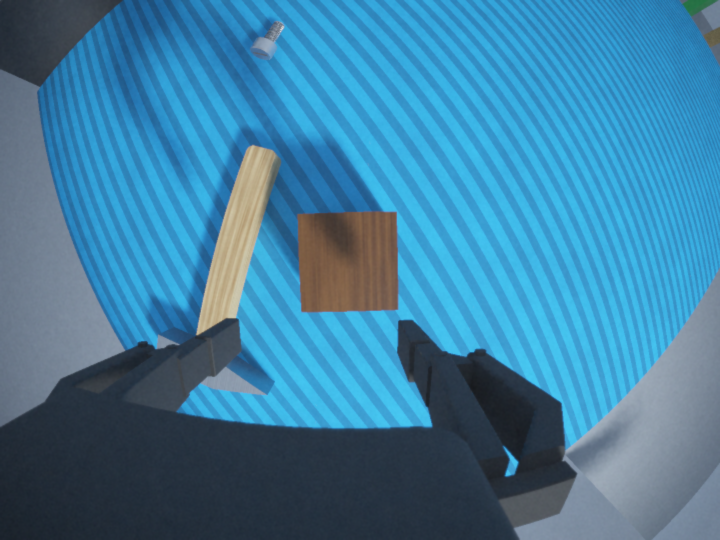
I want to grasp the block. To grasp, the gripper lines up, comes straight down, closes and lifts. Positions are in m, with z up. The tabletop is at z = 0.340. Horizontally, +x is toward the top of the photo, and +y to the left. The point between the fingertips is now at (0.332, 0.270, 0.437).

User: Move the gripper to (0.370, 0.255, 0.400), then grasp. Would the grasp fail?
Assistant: Yes.

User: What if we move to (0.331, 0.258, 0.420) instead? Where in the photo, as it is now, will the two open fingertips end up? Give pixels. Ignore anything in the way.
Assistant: (269, 329) and (413, 329)

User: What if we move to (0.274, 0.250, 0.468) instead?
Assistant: (270, 458) and (437, 458)

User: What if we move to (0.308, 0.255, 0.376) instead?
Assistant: (290, 344) and (405, 344)

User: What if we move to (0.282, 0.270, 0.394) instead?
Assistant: (268, 384) and (386, 386)
